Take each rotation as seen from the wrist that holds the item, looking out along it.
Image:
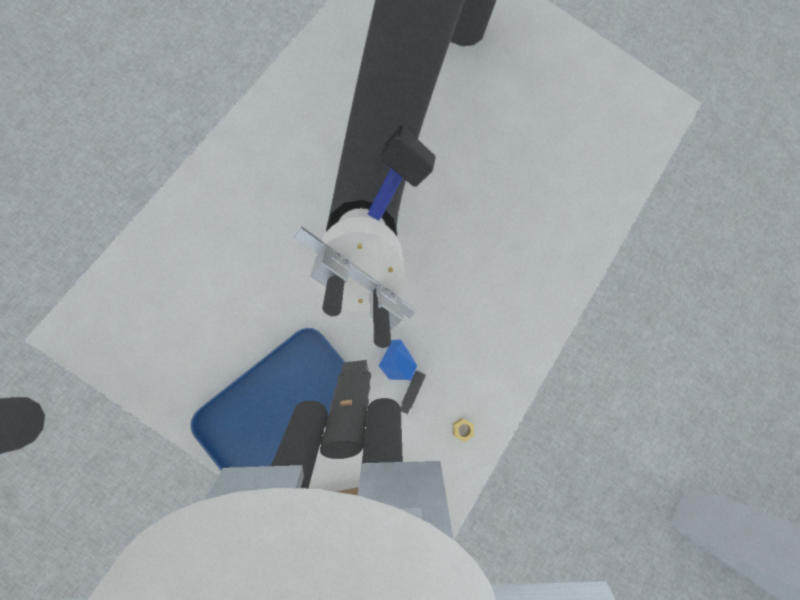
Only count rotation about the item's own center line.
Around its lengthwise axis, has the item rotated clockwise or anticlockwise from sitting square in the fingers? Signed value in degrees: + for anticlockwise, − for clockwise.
6

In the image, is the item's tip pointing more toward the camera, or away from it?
away
